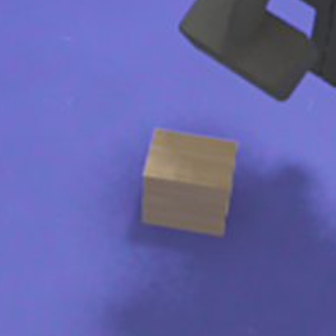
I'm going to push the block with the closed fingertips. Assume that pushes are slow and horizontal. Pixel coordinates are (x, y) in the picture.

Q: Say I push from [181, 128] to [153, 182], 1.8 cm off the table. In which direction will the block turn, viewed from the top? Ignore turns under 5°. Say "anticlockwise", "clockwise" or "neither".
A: anticlockwise
